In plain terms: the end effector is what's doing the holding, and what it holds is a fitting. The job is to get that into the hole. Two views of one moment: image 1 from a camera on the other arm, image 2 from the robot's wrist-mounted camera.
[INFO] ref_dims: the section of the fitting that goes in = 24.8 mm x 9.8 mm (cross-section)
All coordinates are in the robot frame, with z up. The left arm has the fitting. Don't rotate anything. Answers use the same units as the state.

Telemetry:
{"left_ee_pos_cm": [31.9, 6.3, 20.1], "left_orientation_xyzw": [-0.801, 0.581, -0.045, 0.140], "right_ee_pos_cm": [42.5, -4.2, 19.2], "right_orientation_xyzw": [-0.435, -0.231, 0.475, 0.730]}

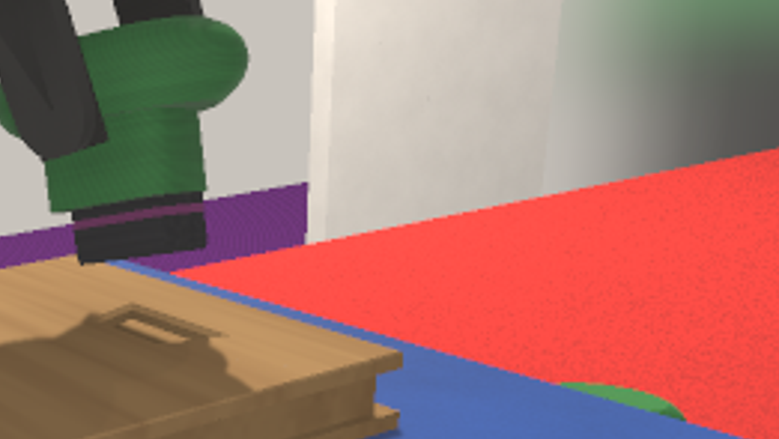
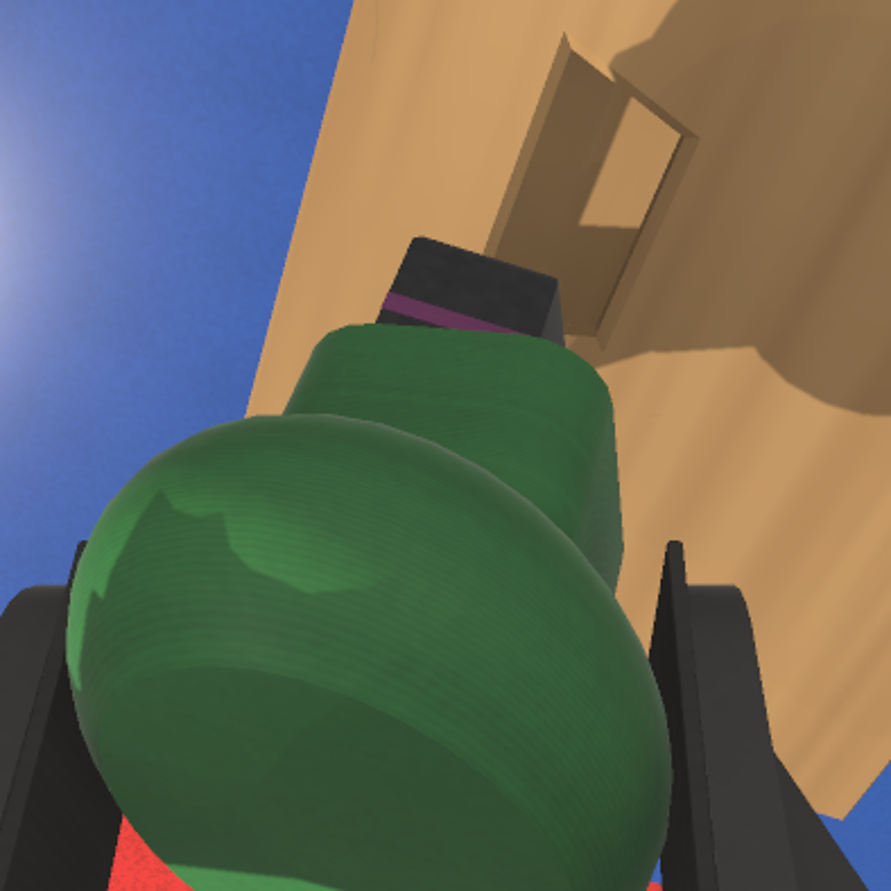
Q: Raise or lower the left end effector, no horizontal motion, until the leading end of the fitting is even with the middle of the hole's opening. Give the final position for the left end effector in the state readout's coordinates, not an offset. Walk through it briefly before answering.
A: Now at [31.9, 6.3, 20.1]
Move by [0.0, 0.0, -1.1]
x: 31.9 + 0.0 = 31.9
y: 6.3 + 0.0 = 6.3
z: 20.1 - 1.1 = 19.0
So: [31.9, 6.3, 19.0]
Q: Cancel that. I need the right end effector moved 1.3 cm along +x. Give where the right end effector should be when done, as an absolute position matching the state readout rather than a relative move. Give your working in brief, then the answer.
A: Now at [42.5, -4.2, 19.2]
Move by [1.3, 0.0, 0.0]
x: 42.5 + 1.3 = 43.8
y: -4.2 + 0.0 = -4.2
z: 19.2 + 0.0 = 19.2
So: [43.8, -4.2, 19.2]
